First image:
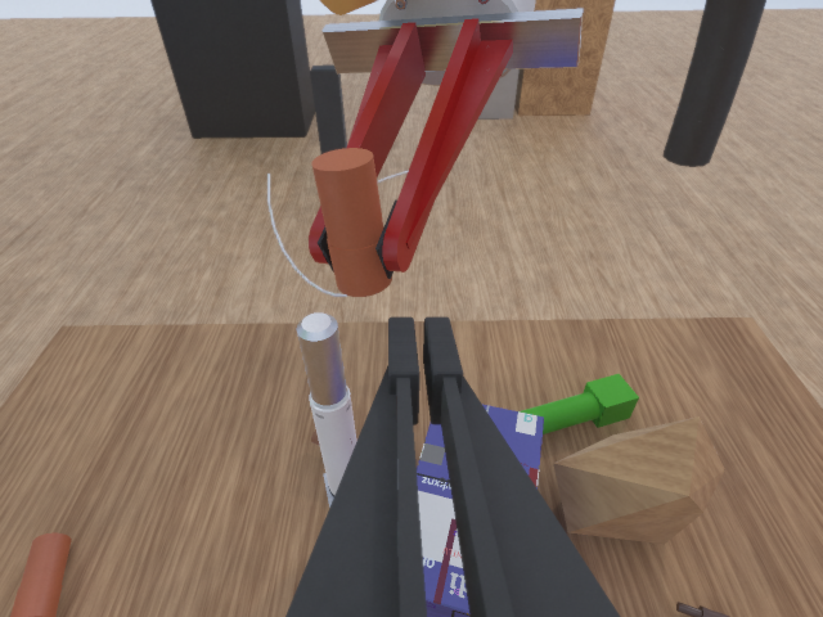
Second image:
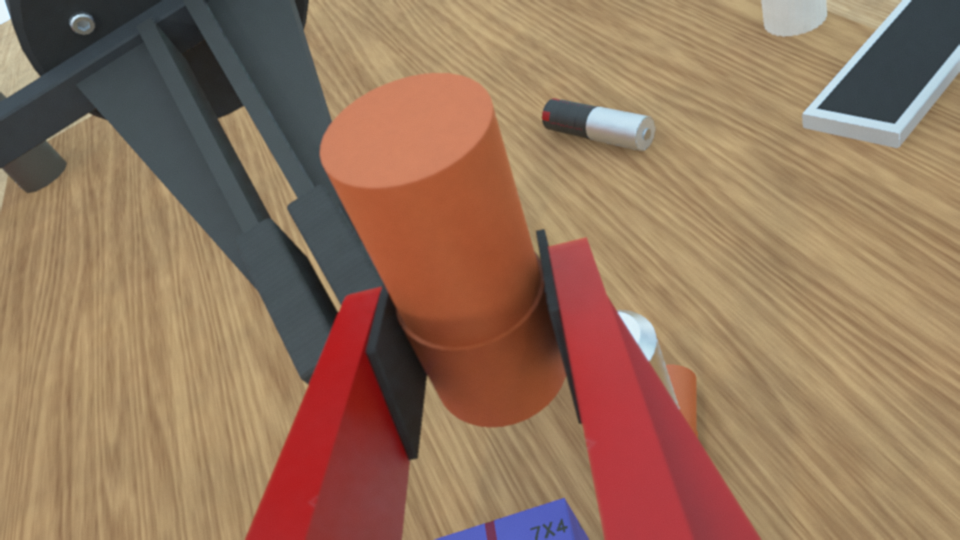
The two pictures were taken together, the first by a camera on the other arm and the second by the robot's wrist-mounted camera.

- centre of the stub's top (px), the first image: [316, 322]
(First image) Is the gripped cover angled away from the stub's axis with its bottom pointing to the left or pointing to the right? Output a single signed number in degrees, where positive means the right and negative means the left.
4
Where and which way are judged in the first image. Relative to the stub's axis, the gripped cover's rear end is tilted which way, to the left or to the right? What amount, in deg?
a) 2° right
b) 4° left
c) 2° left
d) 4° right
b
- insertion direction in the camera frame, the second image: [0.35, 0.66, 0.66]
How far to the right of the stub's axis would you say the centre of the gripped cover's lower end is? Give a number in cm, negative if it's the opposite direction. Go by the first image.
1.74
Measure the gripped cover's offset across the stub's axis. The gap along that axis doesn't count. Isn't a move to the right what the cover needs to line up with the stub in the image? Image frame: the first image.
No
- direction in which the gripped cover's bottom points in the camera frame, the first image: [0.10, 0.80, 0.60]
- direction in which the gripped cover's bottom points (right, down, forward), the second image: [0.24, 0.66, 0.71]
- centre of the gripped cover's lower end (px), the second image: [501, 368]
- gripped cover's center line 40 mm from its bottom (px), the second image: [407, 132]
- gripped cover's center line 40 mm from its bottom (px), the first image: [342, 161]
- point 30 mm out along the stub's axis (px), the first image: [302, 247]
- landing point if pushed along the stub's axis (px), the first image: [367, 310]
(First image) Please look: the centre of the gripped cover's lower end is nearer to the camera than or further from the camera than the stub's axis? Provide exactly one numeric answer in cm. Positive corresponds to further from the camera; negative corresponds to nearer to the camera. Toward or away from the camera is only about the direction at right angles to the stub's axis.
0.23
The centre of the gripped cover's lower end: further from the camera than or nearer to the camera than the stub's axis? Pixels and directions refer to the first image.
further
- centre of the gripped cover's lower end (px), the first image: [364, 281]
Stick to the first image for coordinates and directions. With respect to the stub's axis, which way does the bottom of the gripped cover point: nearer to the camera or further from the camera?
nearer
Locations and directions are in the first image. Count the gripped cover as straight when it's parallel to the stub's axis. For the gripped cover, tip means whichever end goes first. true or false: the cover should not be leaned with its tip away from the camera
false
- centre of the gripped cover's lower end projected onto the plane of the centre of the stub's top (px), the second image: [530, 419]
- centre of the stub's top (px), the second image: [608, 336]
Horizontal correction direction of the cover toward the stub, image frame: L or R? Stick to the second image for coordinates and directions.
R
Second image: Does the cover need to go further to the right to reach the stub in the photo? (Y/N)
Y
